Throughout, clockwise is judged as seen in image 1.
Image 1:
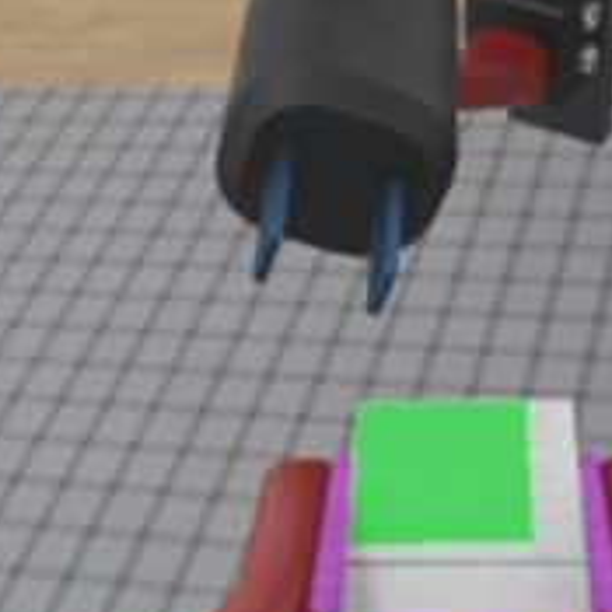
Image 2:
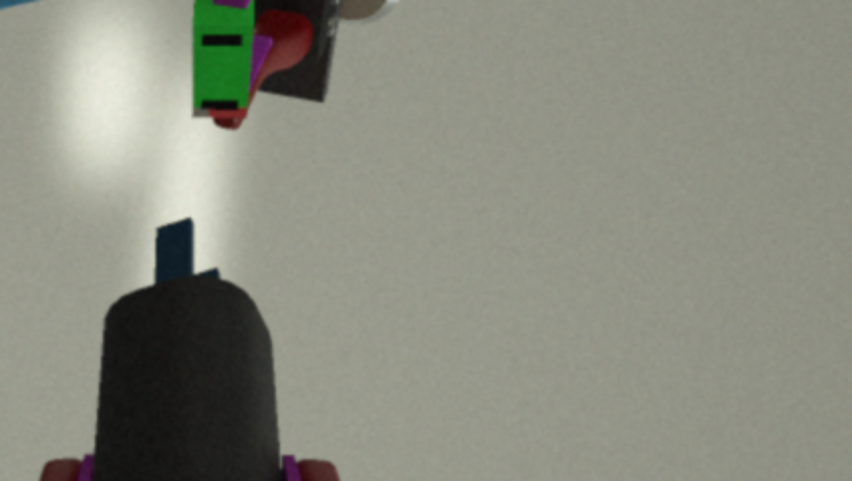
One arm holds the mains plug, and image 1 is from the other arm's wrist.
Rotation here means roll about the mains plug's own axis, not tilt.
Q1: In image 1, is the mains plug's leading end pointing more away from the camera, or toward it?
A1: Toward
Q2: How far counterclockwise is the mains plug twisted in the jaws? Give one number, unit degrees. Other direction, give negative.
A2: -22.0
